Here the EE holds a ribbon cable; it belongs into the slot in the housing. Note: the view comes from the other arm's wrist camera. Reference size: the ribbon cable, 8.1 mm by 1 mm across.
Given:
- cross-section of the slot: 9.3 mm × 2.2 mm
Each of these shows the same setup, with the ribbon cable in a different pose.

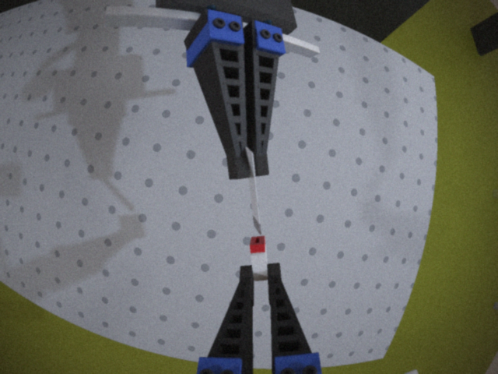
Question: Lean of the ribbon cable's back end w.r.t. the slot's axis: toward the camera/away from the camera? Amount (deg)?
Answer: Toward, 34.1°

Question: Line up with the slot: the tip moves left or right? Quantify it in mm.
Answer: Left, 0.8 mm

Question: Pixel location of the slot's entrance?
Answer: (257, 240)

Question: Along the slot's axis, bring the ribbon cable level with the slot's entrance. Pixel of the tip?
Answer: (258, 237)

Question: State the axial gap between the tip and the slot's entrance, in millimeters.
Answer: 4.7 mm

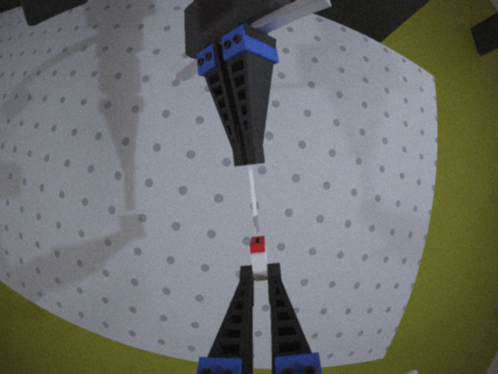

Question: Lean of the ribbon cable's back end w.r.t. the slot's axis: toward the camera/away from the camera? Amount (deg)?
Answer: Away, 8.7°

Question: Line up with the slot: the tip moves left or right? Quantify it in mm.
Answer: Left, 0.3 mm

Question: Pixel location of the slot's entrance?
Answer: (257, 240)

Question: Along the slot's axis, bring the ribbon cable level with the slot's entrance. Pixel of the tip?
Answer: (257, 239)

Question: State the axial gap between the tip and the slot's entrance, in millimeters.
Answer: 4.2 mm

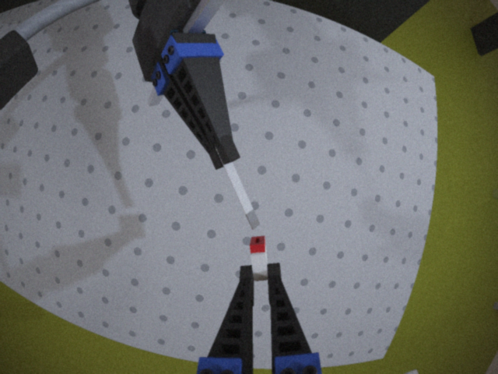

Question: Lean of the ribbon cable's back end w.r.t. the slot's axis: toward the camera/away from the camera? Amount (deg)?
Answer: Away, 2.4°

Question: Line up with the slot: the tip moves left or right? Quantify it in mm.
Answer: Left, 0.2 mm

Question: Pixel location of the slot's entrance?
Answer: (257, 240)

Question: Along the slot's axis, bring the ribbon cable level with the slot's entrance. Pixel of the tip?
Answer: (257, 239)

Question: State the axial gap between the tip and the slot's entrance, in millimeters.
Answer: 7.6 mm

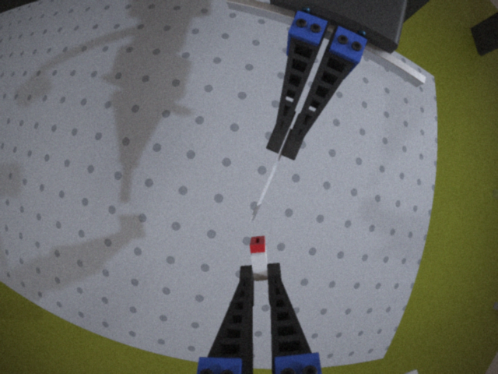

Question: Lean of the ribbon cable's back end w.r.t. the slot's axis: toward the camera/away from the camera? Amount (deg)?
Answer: Toward, 5.9°

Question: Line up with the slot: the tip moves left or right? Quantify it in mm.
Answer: Right, 1.9 mm

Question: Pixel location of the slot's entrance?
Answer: (257, 240)

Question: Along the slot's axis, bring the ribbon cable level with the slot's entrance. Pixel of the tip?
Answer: (254, 240)

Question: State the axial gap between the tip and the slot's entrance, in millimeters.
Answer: 12.7 mm

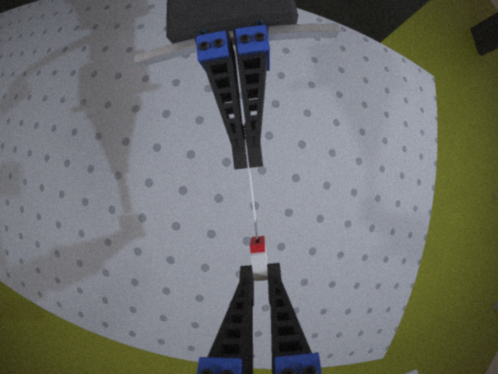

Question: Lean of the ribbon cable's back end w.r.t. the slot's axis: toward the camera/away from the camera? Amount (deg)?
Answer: 0.0°

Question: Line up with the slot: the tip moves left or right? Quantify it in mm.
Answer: 0.0 mm

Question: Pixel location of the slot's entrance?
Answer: (257, 240)

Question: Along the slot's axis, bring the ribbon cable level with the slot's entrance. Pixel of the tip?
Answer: (257, 240)

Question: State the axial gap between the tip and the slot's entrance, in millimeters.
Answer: 2.0 mm
